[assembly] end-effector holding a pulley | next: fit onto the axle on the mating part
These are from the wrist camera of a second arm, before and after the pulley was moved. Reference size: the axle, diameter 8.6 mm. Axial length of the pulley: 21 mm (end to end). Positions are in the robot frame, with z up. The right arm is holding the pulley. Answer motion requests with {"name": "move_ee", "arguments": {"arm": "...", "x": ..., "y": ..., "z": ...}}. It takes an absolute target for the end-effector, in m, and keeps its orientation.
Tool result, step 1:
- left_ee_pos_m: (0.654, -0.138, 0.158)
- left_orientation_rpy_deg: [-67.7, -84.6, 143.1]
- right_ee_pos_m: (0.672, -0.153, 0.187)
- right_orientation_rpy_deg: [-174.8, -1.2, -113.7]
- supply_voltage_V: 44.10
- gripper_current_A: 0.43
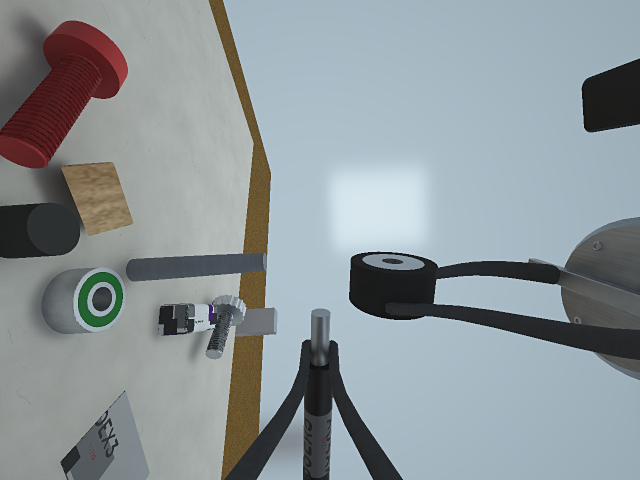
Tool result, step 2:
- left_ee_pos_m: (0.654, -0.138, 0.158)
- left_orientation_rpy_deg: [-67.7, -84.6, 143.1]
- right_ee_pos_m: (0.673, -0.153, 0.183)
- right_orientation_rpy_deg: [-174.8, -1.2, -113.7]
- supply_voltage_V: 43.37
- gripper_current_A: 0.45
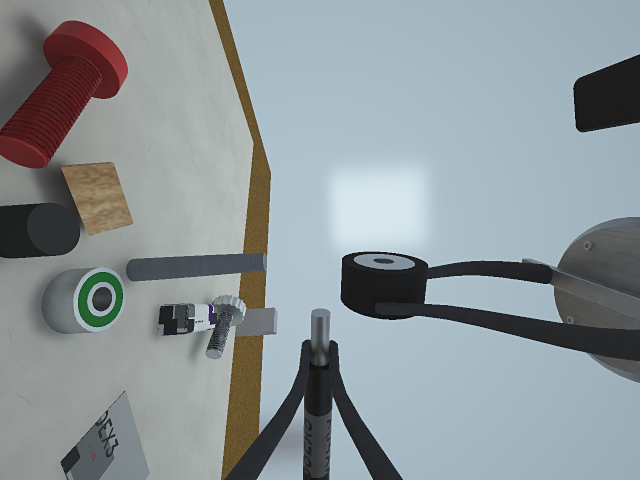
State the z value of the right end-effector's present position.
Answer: 0.183
